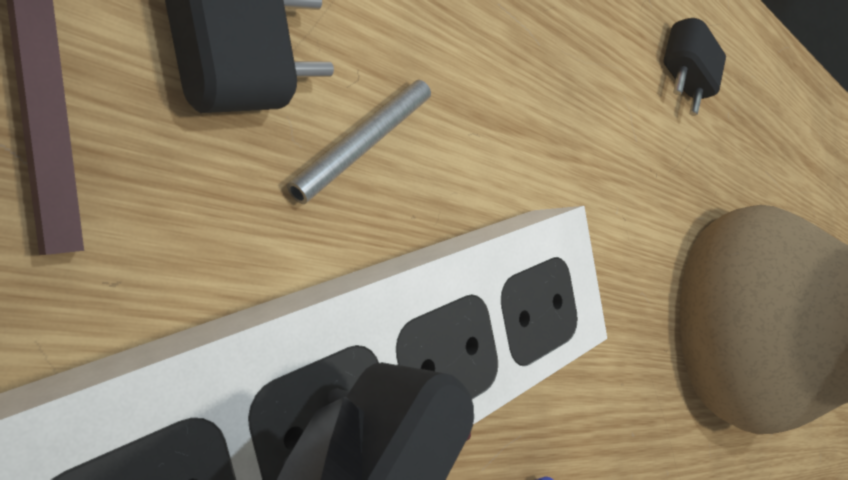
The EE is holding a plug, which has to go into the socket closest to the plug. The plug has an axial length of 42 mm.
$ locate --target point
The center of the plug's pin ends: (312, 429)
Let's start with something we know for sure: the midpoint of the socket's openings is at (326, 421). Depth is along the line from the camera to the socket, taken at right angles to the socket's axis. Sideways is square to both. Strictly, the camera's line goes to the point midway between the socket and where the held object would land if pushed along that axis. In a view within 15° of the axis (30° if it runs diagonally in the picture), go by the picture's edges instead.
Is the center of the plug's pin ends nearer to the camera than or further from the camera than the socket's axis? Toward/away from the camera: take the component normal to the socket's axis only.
nearer
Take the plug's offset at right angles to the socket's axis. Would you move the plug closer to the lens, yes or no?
No
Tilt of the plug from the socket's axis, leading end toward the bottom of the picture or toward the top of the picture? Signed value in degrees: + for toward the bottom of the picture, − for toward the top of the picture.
0
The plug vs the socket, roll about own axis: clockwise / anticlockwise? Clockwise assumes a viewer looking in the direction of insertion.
anticlockwise
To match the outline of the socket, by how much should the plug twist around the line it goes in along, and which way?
Clockwise, 33°.
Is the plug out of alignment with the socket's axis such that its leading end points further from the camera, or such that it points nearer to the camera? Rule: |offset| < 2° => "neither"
neither
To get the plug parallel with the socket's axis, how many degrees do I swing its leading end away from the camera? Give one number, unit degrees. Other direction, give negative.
0
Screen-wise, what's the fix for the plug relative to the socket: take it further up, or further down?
Take it further up on the screen.
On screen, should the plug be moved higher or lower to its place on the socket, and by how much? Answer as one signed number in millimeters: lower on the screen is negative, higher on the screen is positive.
+2.8 mm
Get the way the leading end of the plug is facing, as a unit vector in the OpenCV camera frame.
[-0.66, 0.04, 0.75]
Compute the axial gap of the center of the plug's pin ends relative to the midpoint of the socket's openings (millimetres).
0.1 mm
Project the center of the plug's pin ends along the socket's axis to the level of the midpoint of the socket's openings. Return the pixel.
(312, 429)
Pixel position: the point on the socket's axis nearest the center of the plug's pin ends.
(326, 421)
